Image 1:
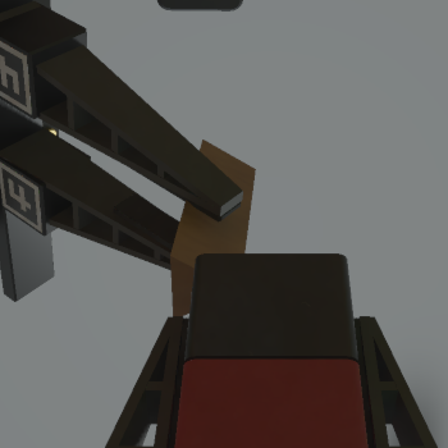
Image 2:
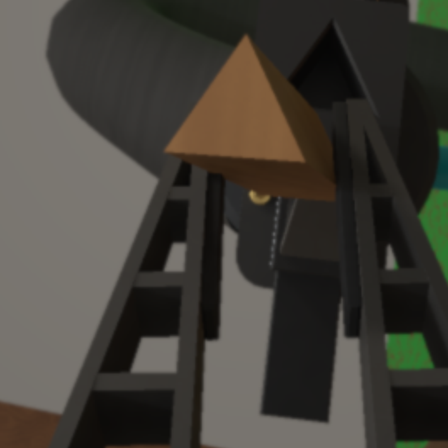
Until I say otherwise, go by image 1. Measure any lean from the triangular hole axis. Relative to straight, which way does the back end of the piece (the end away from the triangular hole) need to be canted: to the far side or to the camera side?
Camera side
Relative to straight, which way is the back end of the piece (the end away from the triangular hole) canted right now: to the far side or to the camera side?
Far side
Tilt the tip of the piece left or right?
Right
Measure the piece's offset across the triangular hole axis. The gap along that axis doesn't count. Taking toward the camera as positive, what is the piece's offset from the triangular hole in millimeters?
-1.8 mm
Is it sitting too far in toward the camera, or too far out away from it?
Too far out away from it
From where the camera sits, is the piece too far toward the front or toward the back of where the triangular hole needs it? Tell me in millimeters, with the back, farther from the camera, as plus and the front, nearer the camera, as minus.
+1.8 mm
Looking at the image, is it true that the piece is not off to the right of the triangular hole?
Yes
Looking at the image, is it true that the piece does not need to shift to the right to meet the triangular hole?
No
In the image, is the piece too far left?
Yes
